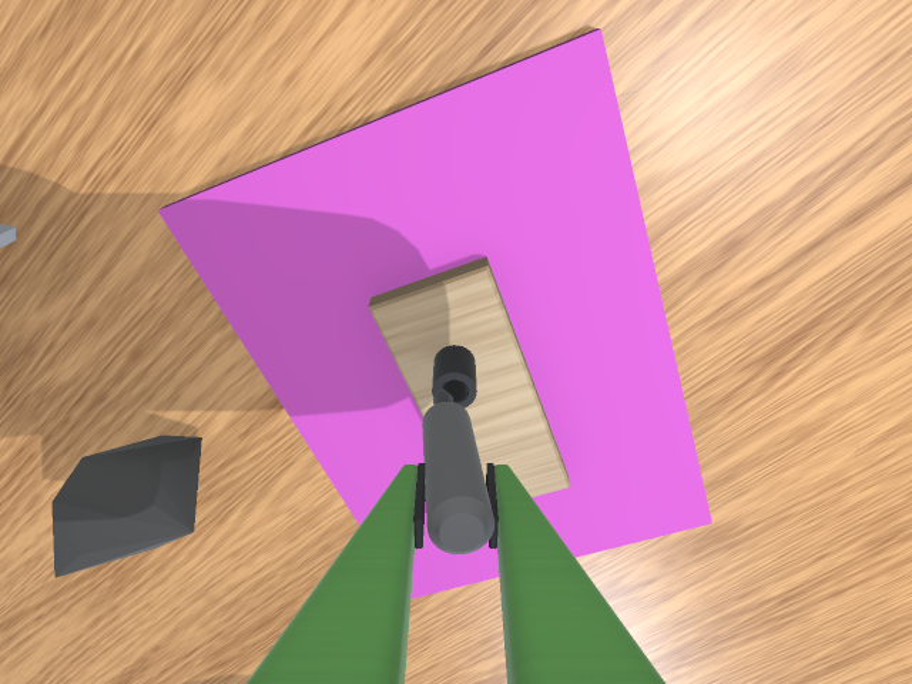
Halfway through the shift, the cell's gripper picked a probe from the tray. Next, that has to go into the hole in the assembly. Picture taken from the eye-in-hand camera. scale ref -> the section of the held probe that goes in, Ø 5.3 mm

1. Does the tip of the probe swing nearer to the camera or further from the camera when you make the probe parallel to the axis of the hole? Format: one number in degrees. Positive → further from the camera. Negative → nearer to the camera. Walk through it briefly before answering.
If it were straight, the probe would be seen about 34° from end-on
It's seen about 22° from end-on
Its back end leans 34 - 22 = 12° nearer to the camera, so its tip points further from the camera
=> -12
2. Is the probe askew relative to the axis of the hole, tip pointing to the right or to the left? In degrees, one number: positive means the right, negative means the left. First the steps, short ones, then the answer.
Tip at (441, 389)
50 mm back along its center line: (455, 484)
If it were straight, that would be at (436, 527)
The difference has a component of 17.9 px to the right
At about 4.99 px/mm, that's 17.9 / 4.99 = 3.6 mm
Its back end leans asin(3.6 / 50) = 4° that way, so its tip points to the left
=> -4
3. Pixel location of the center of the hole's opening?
(454, 391)
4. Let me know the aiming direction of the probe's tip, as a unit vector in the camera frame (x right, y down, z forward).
[-0.08, -0.30, 0.95]
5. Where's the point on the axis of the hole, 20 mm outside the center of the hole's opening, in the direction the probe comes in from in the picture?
(454, 437)
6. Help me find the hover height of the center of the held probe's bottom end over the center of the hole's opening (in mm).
0.2 mm
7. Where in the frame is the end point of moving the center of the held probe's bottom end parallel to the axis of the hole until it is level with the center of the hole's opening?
(441, 389)
